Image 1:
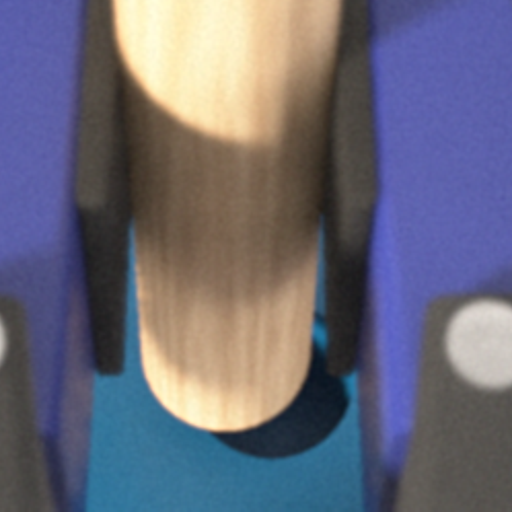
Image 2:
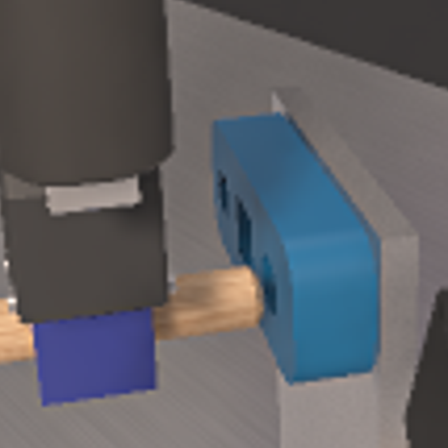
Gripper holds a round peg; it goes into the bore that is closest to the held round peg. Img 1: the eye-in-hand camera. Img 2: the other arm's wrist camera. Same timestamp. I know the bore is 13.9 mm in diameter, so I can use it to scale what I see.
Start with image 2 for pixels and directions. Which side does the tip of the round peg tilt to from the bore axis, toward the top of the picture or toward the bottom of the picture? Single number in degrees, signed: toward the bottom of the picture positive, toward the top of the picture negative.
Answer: 0
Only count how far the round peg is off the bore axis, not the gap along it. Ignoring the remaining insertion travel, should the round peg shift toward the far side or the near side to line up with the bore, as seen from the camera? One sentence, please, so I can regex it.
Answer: It should shift toward the far side.
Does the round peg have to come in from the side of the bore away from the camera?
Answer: No
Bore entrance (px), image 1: (271, 376)
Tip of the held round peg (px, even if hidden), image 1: (225, 355)
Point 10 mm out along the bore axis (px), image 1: (273, 322)
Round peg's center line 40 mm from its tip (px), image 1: (227, 91)
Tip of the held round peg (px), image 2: (257, 295)
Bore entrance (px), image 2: (269, 285)
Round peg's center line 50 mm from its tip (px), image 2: (27, 327)
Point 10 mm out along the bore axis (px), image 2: (224, 291)
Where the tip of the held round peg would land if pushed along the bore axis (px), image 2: (273, 293)
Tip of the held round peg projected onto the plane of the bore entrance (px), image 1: (225, 374)
